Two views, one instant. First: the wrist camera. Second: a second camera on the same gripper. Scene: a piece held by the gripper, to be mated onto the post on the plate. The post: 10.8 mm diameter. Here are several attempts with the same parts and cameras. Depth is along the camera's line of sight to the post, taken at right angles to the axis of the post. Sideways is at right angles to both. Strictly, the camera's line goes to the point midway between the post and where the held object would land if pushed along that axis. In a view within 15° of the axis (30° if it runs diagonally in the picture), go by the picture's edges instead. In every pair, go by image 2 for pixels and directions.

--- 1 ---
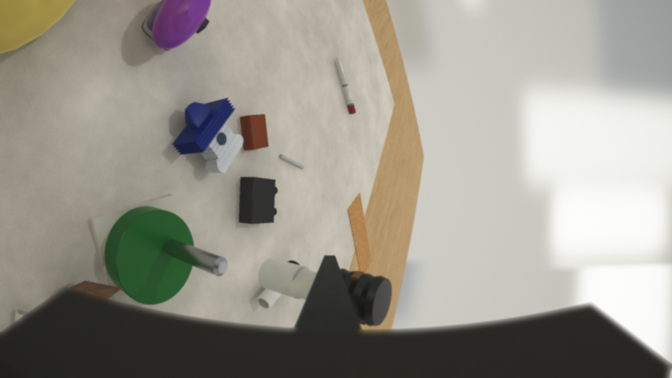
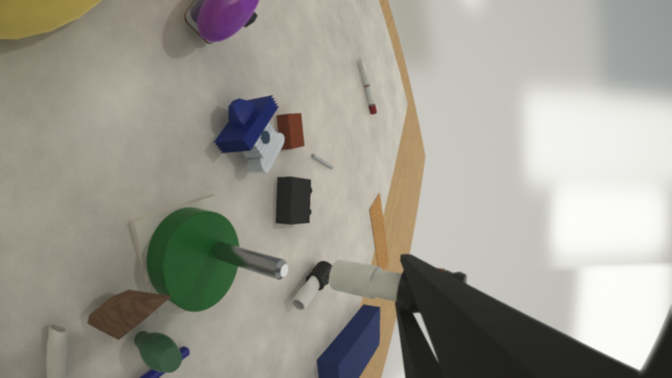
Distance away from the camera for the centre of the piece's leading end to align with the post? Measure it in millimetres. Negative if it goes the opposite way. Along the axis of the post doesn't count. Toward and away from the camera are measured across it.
-3.1
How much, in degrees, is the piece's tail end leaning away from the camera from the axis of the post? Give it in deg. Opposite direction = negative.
-7.4
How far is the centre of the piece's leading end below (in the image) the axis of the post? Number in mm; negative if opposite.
-4.5

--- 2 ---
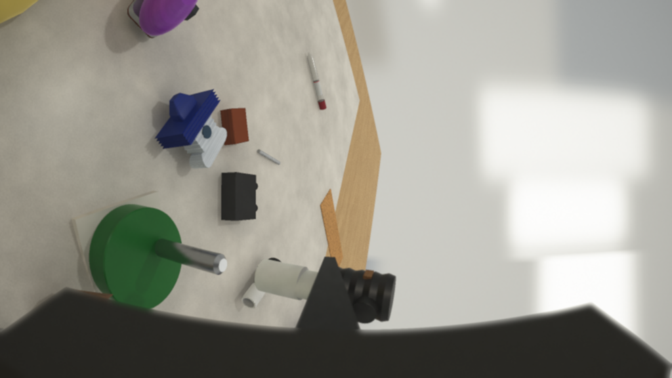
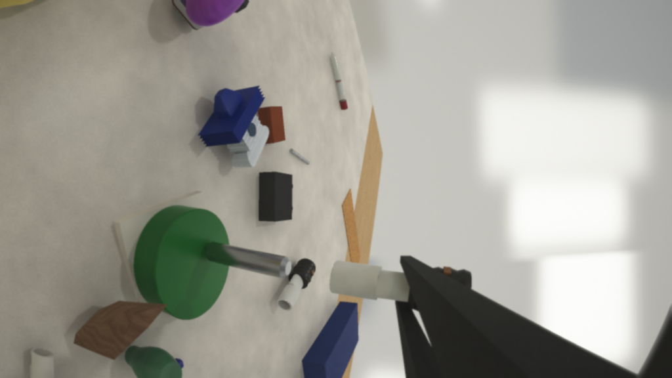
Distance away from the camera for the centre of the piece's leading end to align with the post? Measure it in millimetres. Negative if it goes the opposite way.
0.0
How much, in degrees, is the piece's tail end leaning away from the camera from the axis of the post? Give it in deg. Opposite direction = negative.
0.0
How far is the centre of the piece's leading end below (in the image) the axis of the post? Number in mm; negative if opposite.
0.0

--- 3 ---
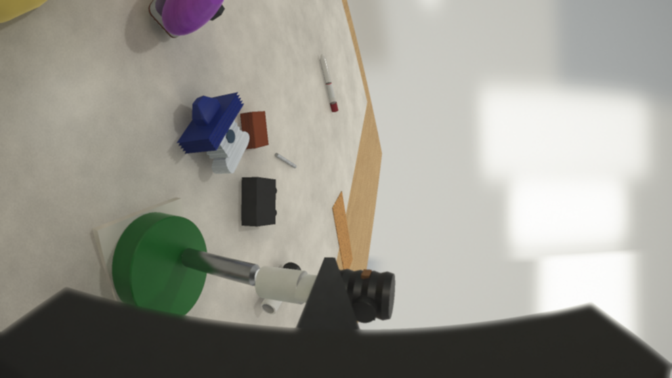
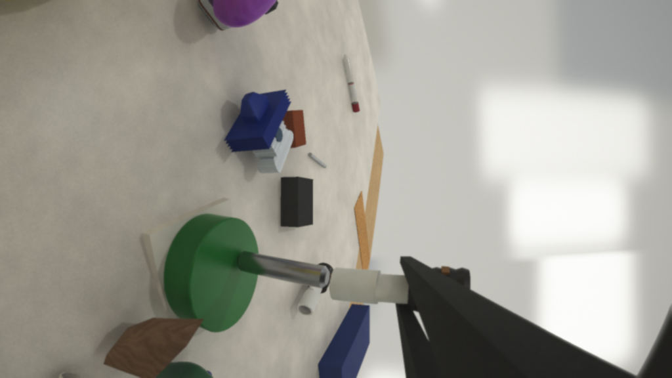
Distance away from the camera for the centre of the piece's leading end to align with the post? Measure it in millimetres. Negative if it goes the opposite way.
2.9
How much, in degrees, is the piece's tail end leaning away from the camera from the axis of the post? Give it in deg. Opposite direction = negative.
-2.3
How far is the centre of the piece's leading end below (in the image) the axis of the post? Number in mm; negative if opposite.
2.1

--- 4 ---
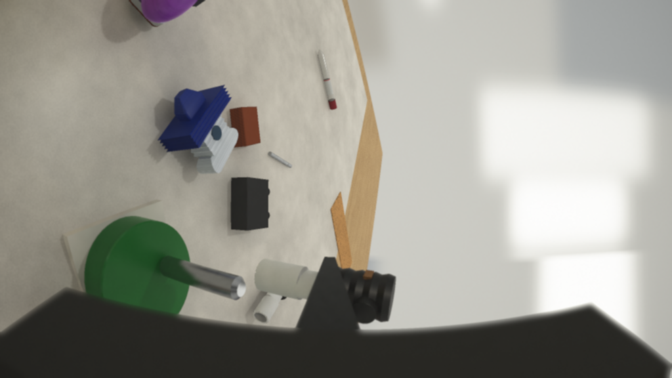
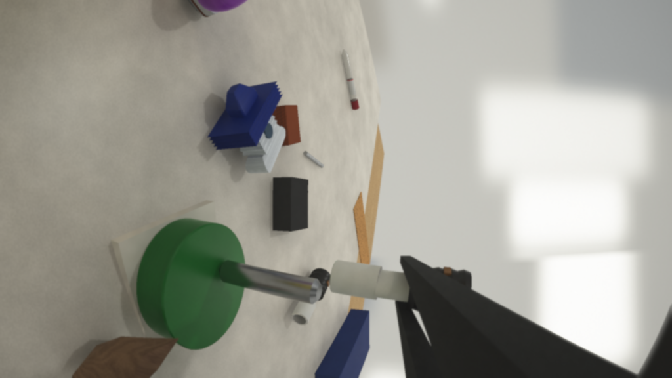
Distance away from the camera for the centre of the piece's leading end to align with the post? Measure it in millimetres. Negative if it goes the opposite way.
-12.3
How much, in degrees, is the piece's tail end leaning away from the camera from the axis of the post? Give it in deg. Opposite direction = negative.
0.2
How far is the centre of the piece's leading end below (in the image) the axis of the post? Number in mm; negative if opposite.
-8.1
